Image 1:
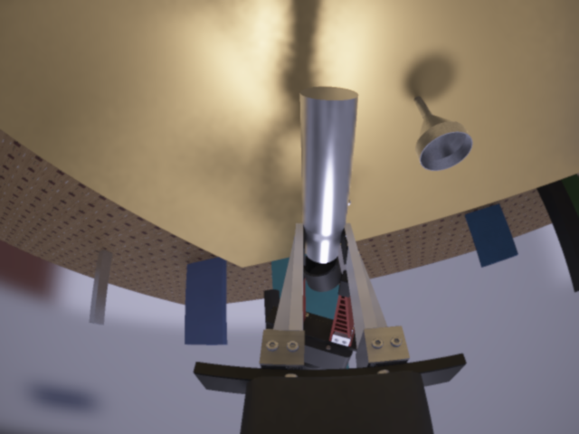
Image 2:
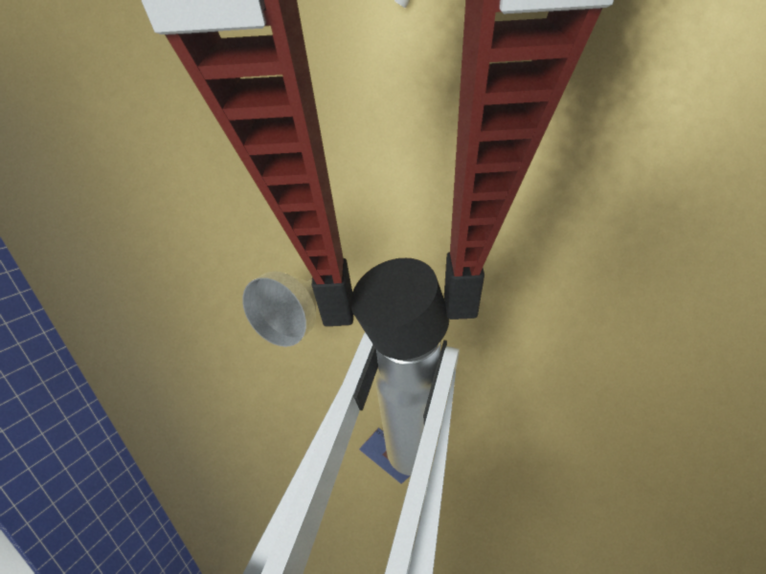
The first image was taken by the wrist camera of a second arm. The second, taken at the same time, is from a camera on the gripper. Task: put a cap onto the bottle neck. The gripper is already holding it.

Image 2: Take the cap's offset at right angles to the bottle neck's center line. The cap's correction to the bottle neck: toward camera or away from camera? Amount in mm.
Away from camera, 2.9 mm.
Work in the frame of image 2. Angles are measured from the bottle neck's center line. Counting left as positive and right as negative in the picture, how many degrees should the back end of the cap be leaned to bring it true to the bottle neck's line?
-15°
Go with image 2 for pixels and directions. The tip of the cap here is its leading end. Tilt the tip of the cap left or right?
Left
